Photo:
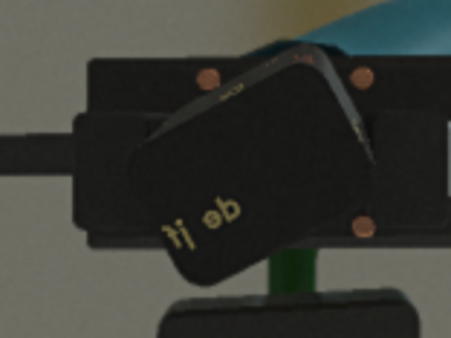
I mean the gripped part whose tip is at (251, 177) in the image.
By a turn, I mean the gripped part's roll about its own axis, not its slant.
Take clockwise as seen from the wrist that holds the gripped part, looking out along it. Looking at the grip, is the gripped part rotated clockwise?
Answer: Yes
